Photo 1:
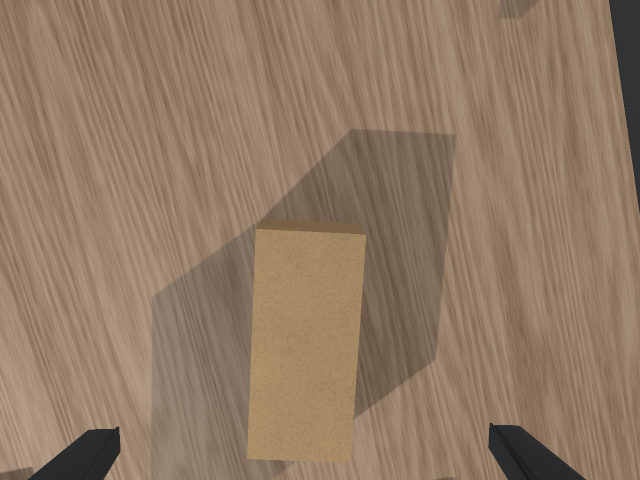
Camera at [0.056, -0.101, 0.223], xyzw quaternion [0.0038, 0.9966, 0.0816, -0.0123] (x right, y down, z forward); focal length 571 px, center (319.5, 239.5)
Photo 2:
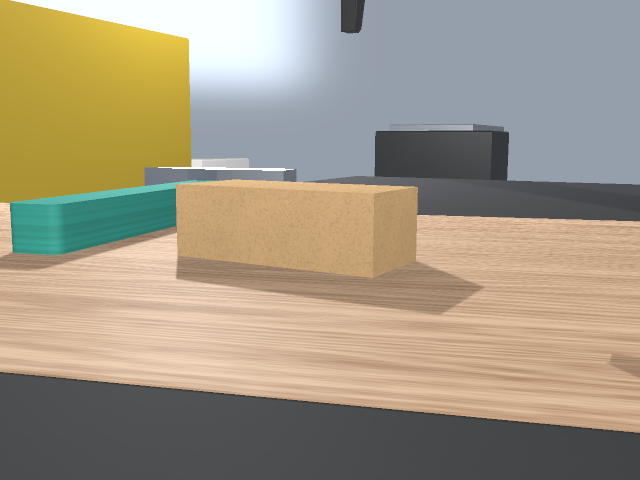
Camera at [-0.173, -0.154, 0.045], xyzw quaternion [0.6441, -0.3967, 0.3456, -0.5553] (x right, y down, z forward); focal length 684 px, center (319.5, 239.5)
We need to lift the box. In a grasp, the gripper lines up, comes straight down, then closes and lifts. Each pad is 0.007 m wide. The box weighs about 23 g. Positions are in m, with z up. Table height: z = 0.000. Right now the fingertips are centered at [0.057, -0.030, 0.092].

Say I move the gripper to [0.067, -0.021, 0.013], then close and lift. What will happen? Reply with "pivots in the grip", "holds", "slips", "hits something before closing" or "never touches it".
holds

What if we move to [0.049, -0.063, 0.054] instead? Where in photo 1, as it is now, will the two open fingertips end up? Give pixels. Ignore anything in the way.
[178, 271] and [479, 270]

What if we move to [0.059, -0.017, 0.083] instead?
[125, 468] and [469, 464]

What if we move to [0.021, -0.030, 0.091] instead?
[268, 434] and [630, 430]

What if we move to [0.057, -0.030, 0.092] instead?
[120, 438] and [488, 434]

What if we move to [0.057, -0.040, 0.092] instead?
[117, 397] and [490, 394]

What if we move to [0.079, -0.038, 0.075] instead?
[57, 381] and [391, 378]
